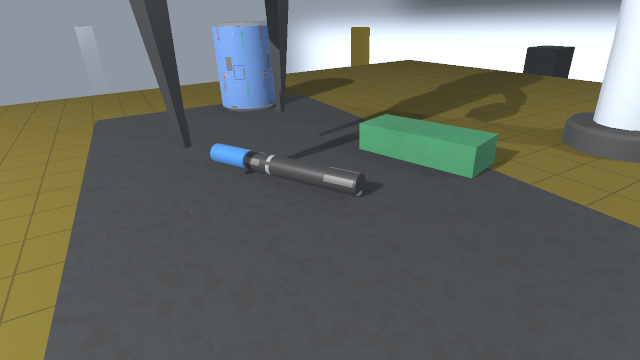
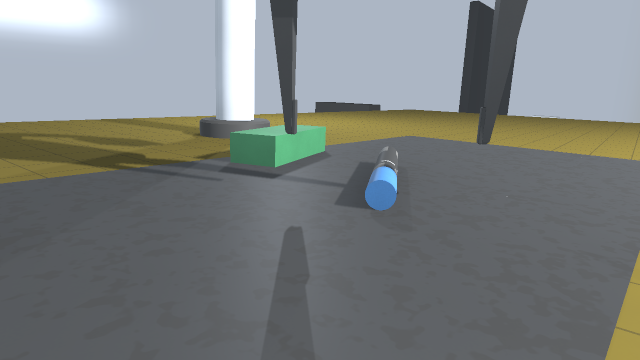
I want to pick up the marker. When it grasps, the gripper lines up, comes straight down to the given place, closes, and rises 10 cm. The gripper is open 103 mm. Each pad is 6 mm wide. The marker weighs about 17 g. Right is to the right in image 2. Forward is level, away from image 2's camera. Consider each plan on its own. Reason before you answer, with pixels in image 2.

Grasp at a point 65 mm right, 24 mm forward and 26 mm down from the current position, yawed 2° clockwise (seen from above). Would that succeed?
Open fingertips: (395, 171) and (562, 183)
Their height above the table: 9 mm
Way in: a finger hits the marker at (389, 162).
Answer: No.

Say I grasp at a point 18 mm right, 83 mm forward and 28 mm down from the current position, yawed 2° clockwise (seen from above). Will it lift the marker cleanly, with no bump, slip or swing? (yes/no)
Open fingertips: (324, 157) and (456, 166)
Their height above the table: 7 mm
Way in: clear.
The fingers overlap it by 9 mm from their tips.
Width at the pads: 15 mm
Once gripped, the pads press on it head-on.
Weight: about 17 g
Center of mass: (385, 170), 45 mm horizontally from the middle of where it's gripped
The pads can hold that.
Answer: yes

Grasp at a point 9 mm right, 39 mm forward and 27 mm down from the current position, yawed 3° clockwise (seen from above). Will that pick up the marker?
Open fingertips: (311, 165) and (463, 177)
Their height above the table: 8 mm
Way in: clear.
The fingers overlap it by 8 mm from their tips.
Width at the pads: 15 mm
Once gripped, the pads press on it about 5° from head-on.
Weight: about 17 g
Center of mass: (385, 170), 0 mm horizontally from the middle of where it's gripped
The pads can hold that.
Answer: Yes.
